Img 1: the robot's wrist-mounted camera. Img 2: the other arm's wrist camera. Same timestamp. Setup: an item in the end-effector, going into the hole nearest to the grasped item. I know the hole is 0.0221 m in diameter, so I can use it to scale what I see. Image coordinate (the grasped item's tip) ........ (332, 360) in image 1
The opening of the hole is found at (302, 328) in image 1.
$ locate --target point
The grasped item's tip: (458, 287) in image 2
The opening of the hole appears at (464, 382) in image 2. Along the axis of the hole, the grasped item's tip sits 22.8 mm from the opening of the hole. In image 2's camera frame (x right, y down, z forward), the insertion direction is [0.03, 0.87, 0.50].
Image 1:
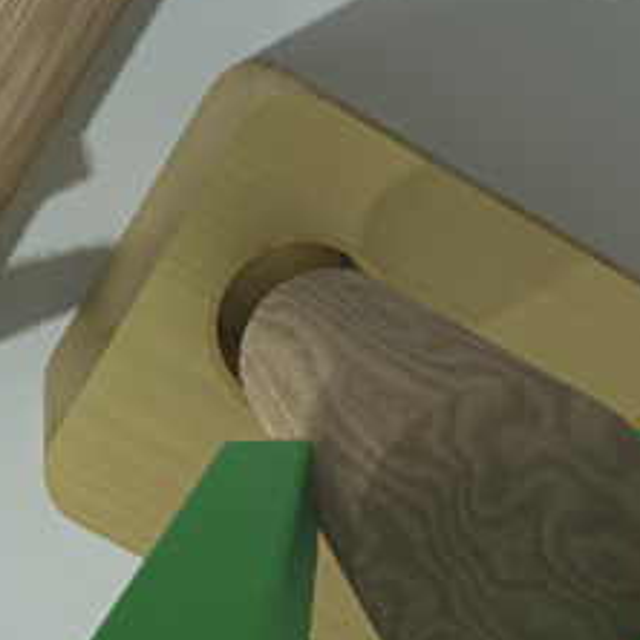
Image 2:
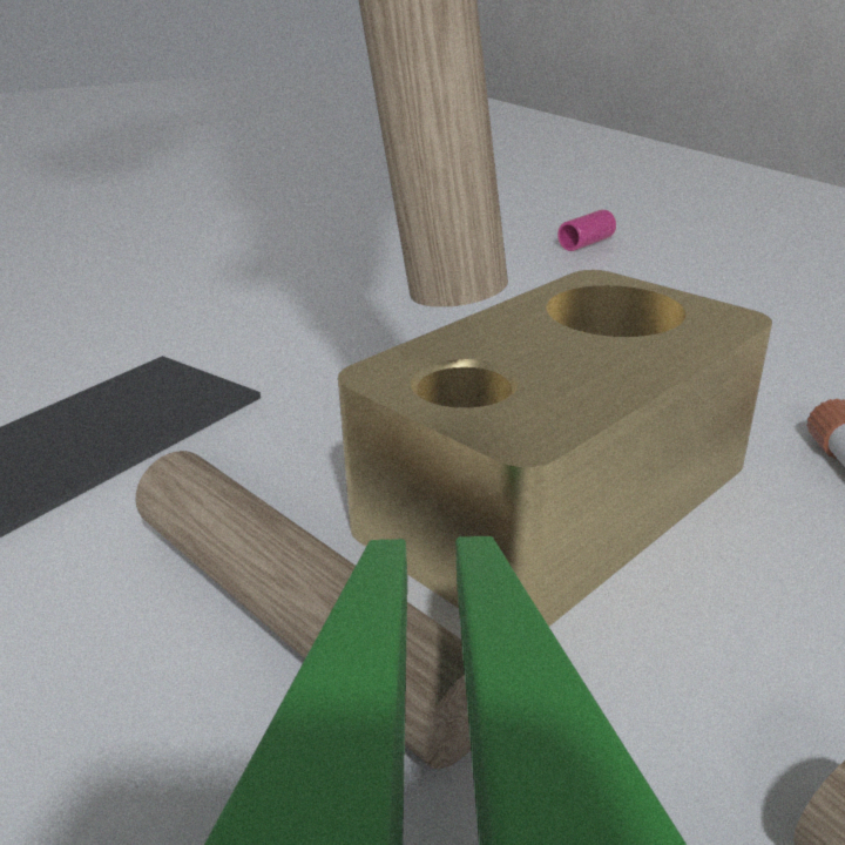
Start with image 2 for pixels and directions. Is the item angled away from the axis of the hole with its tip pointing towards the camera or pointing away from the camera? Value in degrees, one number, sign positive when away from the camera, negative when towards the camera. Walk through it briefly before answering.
If it were straight, the item would be seen about 70° from end-on
It's seen about 70° from end-on
Its tail end leans 70 - 70 = 0°
So: 0
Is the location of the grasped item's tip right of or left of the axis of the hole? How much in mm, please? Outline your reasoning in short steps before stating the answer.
Tip at (458, 287), hole at (464, 382)
Gap along the axis ≈ 22.8 mm
Pushed straight in, it lands at (458, 380)
Its miss has a component of 5.3 px left
Scale that way ≈ 4.3 px/mm
Offset = 5.3 / 4.3 = 1.2 mm
So: Left, 1.2 mm
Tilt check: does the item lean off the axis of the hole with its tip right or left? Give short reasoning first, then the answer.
Tip at (458, 287)
50 mm back along its center line: (423, 40)
If it were straight, that would be at (458, 36)
The difference has a component of 35.0 px left
At about 5.27 px/mm, that's 35.0 / 5.27 = 6.6 mm
Its tail end leans asin(6.6 / 50) = 8° that way, so its tip points right
So: Right
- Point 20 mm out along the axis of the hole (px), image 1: (323, 366)
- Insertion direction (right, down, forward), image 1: [-0.19, -0.15, 0.97]
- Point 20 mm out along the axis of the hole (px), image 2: (464, 301)
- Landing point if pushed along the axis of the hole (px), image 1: (307, 317)
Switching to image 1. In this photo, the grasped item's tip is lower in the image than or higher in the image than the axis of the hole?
Higher
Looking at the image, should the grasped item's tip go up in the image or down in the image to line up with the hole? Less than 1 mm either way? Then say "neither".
Down
